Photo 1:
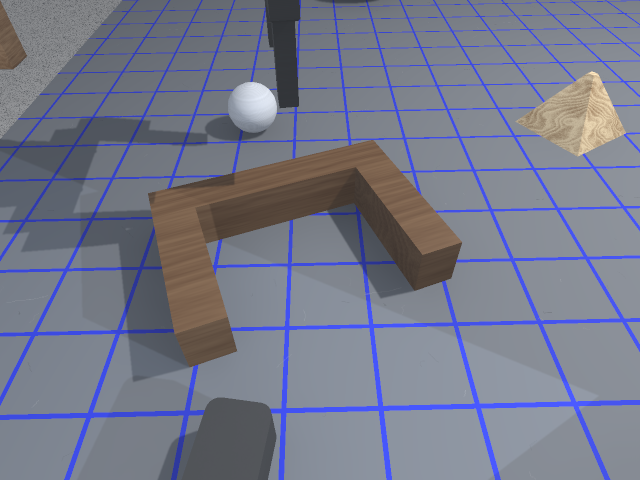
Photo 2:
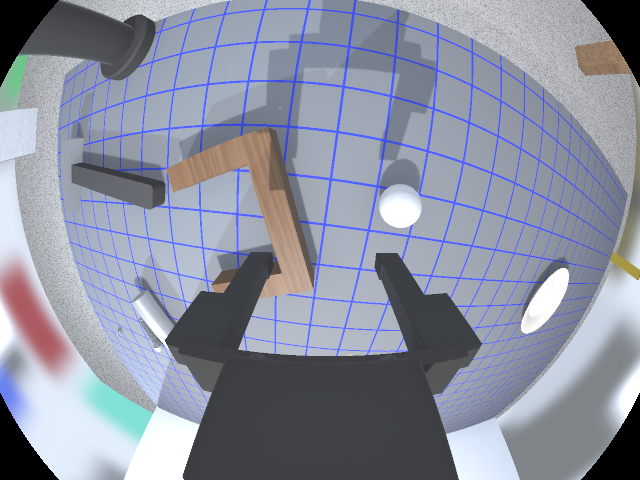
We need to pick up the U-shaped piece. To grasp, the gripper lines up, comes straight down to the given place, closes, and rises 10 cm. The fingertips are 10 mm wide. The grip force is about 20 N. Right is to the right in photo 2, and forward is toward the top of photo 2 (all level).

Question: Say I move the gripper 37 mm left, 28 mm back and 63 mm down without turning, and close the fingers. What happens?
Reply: It's held firmly, and lifts cleanly.

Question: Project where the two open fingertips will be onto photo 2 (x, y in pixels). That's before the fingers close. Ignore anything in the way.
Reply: (252, 254) and (318, 255)

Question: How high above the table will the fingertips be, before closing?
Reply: 15 mm
